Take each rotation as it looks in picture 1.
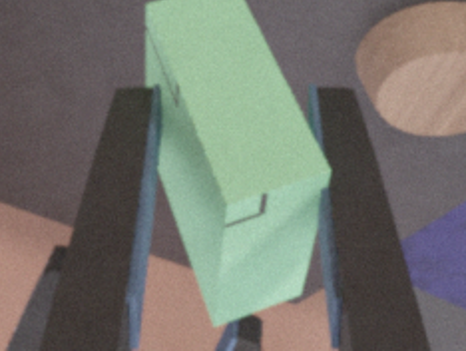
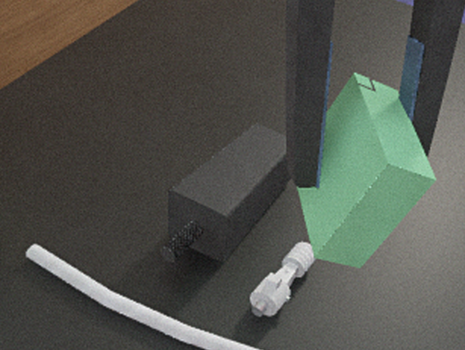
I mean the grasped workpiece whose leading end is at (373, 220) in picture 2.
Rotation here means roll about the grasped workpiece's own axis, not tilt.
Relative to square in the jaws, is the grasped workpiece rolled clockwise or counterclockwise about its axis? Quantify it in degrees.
21° counterclockwise
